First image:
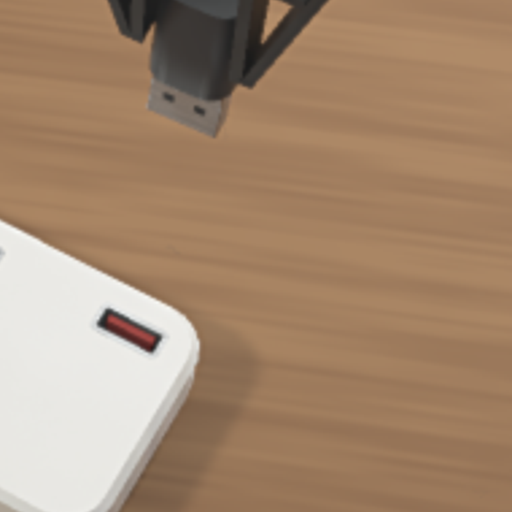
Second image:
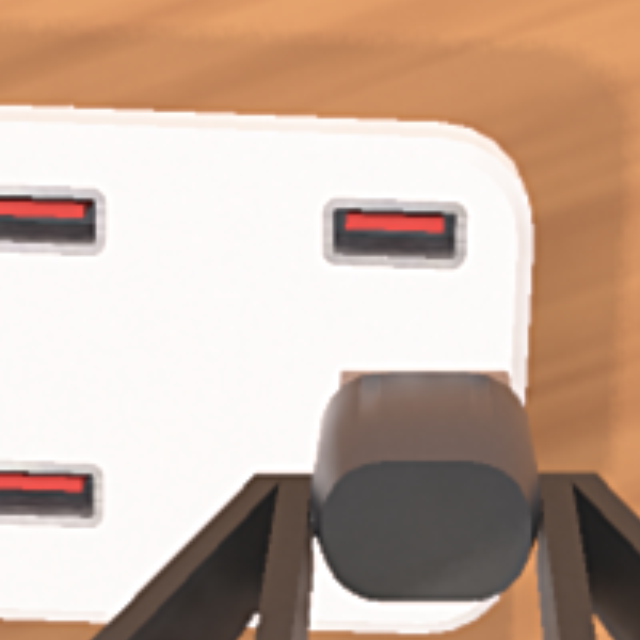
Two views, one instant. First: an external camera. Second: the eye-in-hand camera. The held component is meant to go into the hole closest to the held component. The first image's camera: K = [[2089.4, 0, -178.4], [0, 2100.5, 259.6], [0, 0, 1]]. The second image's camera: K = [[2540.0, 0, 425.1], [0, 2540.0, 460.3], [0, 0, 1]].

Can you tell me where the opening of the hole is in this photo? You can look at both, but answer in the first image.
(129, 330)

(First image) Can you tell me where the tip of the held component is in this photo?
(186, 114)

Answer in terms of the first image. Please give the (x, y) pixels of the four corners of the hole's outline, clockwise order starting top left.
(106, 306), (164, 335), (152, 354), (95, 325)

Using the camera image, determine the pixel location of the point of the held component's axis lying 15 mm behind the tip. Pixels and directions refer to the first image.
(196, 58)

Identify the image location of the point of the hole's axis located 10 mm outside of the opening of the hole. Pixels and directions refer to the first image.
(134, 304)

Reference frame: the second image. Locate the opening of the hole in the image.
(394, 233)

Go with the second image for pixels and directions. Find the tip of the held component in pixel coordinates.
(424, 399)

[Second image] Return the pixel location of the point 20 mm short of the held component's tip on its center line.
(425, 475)

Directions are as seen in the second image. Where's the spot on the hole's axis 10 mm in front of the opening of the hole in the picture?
(393, 252)

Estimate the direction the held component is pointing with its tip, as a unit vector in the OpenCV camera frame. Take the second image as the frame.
[0.00, -0.26, 0.96]

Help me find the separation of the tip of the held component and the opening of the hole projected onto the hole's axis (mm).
72.9

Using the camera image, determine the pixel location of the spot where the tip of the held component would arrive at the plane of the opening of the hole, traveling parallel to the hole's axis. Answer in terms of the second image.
(421, 221)

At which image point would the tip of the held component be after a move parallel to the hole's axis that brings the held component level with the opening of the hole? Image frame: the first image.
(145, 331)

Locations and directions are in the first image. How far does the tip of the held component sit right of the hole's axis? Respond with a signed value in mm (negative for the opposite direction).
2.9

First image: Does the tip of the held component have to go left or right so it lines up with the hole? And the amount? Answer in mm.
2.9 mm left

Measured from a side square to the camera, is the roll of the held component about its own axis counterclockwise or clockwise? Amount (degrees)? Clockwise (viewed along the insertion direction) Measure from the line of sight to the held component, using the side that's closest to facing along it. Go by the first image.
16.1 degrees clockwise

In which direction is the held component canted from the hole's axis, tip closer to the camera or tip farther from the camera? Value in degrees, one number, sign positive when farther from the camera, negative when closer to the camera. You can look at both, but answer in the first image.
0.0
